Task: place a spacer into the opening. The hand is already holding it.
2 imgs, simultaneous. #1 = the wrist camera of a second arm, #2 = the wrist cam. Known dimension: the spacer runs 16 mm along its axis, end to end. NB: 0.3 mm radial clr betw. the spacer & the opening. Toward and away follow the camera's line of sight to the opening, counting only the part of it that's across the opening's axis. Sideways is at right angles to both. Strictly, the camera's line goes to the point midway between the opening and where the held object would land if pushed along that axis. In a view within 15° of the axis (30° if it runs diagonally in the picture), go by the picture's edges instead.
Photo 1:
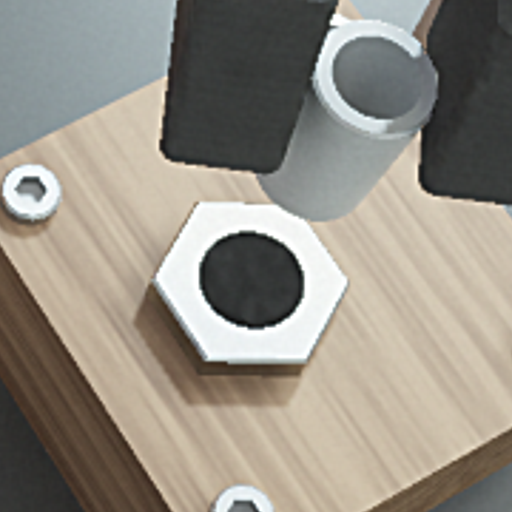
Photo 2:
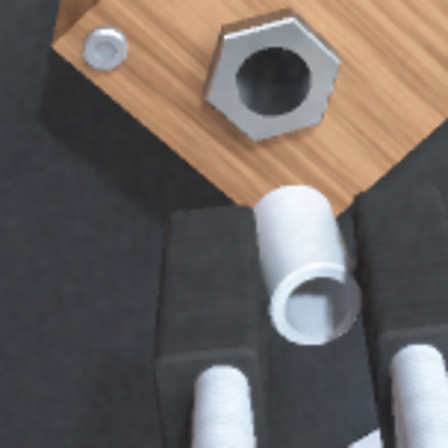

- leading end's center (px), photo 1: (312, 166)
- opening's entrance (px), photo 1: (251, 279)
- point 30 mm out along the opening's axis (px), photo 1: (323, 139)
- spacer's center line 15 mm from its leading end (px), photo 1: (372, 83)
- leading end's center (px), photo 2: (290, 223)
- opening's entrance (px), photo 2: (273, 82)
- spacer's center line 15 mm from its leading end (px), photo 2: (315, 300)
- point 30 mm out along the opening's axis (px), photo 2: (295, 195)
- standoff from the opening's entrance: 30.8 mm
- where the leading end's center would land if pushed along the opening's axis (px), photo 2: (268, 103)
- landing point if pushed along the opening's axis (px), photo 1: (239, 307)
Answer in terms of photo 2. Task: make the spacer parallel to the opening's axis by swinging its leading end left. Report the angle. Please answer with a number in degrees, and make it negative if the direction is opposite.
-5
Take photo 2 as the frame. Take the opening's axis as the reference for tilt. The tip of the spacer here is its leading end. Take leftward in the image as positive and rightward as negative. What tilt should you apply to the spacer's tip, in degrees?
-5°
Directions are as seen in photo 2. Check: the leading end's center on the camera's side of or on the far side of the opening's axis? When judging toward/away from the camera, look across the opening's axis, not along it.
far side
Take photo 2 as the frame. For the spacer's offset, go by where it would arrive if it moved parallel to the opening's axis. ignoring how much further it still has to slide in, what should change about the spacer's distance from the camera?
make it closer
